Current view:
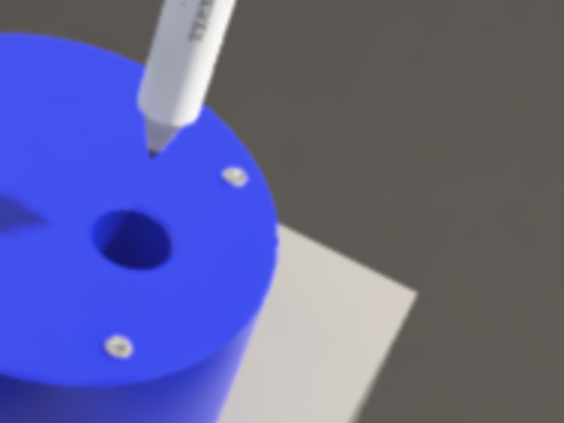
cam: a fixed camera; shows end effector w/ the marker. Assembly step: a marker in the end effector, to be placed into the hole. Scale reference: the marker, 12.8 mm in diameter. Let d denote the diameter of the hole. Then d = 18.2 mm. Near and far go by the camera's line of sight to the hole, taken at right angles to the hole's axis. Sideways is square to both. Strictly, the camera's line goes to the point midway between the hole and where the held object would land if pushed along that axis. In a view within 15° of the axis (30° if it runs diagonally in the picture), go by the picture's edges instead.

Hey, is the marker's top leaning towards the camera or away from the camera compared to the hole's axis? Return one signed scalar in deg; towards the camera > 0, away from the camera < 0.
0
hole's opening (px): (132, 236)
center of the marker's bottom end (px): (151, 157)
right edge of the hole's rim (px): (171, 249)
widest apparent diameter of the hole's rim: 83 px
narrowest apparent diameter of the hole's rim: 58 px
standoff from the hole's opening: 26.6 mm
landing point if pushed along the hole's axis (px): (127, 237)
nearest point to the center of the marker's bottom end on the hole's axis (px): (156, 156)
